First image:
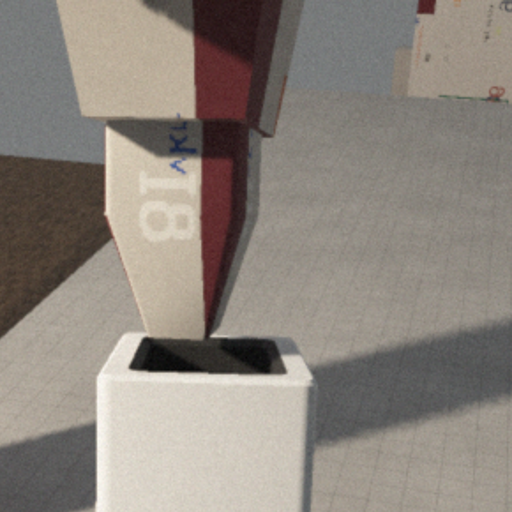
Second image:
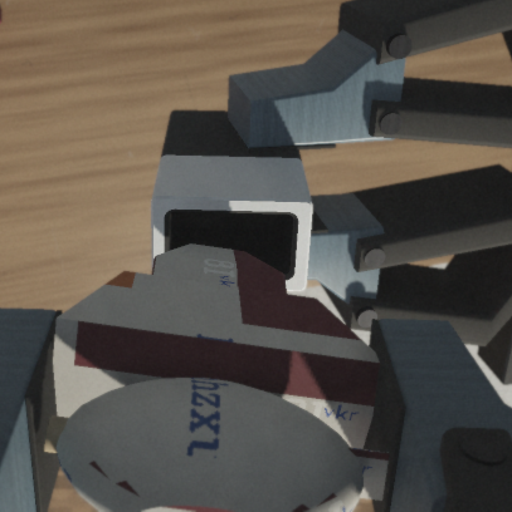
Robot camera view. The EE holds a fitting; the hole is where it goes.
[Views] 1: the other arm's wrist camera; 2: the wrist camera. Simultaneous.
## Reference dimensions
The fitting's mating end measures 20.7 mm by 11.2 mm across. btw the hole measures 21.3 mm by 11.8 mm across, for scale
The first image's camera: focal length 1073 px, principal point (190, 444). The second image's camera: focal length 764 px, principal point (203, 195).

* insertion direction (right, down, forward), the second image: [0.03, -0.41, 0.91]
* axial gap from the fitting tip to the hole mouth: 1.6 mm
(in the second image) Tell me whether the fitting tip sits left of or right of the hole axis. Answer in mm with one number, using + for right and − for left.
-2.5
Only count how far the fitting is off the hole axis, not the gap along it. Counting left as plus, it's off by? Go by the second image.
2.5 mm
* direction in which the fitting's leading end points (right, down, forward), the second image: [0.03, -0.41, 0.91]
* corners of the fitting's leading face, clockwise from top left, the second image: (189, 243), (246, 251), (241, 278), (185, 270)
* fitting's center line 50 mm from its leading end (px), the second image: (210, 476)
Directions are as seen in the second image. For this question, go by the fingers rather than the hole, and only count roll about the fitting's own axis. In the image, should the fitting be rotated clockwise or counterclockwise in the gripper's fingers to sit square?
counterclockwise
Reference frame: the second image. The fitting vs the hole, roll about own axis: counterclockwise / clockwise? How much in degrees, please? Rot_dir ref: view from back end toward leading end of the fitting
clockwise, 7.7 degrees
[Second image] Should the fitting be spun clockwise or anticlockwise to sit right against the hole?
anticlockwise
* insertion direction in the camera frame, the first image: [-0.03, 0.97, 0.23]
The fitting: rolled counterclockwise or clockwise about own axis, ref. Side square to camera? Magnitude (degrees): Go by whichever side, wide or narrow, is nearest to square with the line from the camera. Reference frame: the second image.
clockwise, 7.7 degrees
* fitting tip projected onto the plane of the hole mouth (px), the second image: (215, 256)
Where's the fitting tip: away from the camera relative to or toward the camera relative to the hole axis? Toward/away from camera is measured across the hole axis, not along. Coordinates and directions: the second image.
away
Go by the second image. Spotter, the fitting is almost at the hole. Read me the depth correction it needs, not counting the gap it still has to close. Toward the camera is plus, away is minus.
+2.2 mm
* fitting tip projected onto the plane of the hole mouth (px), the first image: (184, 348)
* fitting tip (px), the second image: (215, 261)
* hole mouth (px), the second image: (230, 245)
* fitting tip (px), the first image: (185, 331)
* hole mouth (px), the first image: (208, 353)
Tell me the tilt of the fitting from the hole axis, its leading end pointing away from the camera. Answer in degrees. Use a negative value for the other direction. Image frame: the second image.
0.0
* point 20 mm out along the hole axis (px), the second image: (231, 308)
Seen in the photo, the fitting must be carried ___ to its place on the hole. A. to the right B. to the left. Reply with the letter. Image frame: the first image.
A
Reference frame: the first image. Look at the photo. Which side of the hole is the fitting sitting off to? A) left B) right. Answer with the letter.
A
